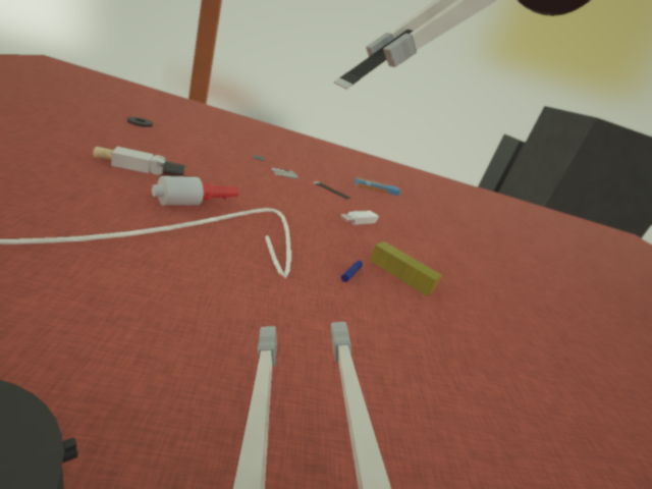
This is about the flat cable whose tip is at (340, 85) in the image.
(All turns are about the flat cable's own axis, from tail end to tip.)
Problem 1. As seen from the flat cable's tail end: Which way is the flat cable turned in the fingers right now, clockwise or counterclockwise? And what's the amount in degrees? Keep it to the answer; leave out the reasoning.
Counterclockwise, 11 deg
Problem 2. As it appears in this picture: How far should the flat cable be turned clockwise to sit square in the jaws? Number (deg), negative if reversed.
-11
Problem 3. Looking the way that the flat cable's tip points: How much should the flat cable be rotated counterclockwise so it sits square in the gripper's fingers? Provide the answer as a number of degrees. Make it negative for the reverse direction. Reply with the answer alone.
-11
